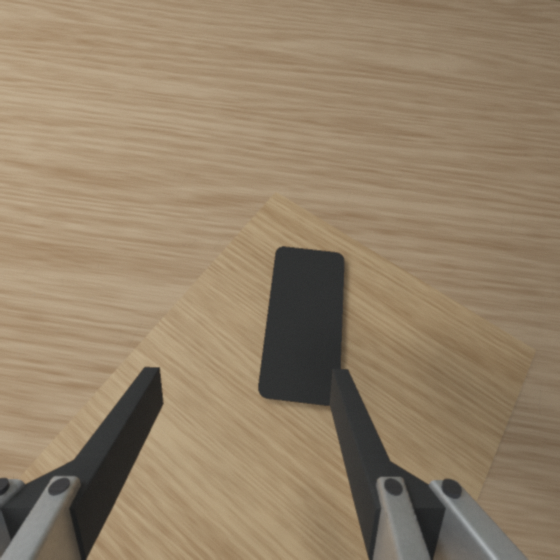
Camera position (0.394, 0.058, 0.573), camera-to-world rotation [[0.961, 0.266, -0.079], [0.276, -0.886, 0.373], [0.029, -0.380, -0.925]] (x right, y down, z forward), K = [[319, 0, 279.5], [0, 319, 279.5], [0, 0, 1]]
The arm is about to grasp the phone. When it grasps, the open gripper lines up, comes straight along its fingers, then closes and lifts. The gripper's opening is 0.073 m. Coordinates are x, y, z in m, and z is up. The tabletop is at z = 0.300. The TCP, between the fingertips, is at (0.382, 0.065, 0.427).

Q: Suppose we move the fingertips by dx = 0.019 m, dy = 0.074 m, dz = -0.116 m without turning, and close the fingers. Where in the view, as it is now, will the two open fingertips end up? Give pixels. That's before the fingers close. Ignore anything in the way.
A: (261, 314) and (347, 315)

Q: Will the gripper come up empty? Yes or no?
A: No

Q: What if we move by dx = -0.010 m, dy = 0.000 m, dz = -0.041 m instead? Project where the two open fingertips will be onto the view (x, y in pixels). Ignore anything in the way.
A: (168, 386) and (301, 387)

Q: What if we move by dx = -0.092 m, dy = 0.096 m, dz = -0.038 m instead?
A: (111, 206) and (220, 209)

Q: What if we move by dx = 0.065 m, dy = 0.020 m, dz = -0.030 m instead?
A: (310, 387) and (448, 388)

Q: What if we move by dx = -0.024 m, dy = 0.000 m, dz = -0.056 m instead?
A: (153, 380) and (275, 382)

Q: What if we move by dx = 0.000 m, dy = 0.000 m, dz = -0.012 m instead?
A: (170, 388) and (326, 389)

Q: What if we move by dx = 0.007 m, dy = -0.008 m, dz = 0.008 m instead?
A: (164, 410) and (347, 411)

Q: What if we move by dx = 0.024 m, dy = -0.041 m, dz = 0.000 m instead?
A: (175, 513) and (368, 513)
